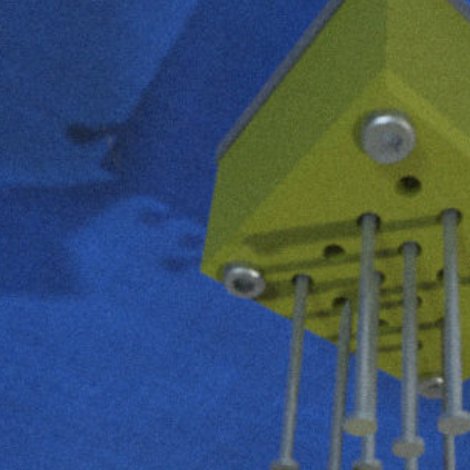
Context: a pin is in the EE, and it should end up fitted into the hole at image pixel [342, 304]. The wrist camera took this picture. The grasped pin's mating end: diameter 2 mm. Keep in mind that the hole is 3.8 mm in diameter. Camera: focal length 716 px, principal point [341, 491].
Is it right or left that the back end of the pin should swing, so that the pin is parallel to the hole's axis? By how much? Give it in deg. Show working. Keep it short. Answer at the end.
Leading end at [348, 299]
30 mm back along its center line: [334, 461]
If it were straight, that would be at [338, 462]
The difference has a component of 4.5 px left
At about 6.97 px/mm, that's 4.5 / 6.97 = 0.6 mm
Its back end leans asin(0.6 / 30) = 1° that way, so its leading end points right
Answer: 1° right

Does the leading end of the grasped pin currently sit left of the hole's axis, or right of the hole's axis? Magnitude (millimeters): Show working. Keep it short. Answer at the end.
Leading end at [348, 299], hole at [342, 304]
Gap along the axis ≈ 2.9 mm
Pushed straight in, it lands at [348, 285]
Its miss has a component of 5.8 px right
Scale that way ≈ 6.0 px/mm
Offset = 5.8 / 6.0 = 1.0 mm
Answer: 1.0 mm right

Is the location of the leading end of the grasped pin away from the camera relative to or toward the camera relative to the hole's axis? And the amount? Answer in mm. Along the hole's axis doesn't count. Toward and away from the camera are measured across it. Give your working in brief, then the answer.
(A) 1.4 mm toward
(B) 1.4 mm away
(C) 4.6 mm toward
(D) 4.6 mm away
Leading end at [348, 299], hole at [342, 304]
Gap along the axis ≈ 2.9 mm
Pushed straight in, it lands at [348, 285]
Its miss has a component of 19.0 px toward the camera
Scale that way ≈ 4.11 px/mm
Offset = 19.0 / 4.11 = 4.6 mm
Answer: C

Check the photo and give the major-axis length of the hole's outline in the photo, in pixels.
22

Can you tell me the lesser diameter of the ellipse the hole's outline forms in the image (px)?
15

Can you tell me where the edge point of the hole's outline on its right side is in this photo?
[353, 305]

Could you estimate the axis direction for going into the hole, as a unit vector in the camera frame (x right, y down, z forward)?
[0.05, -0.90, 0.44]

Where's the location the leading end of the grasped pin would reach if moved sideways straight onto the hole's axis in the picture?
[341, 317]
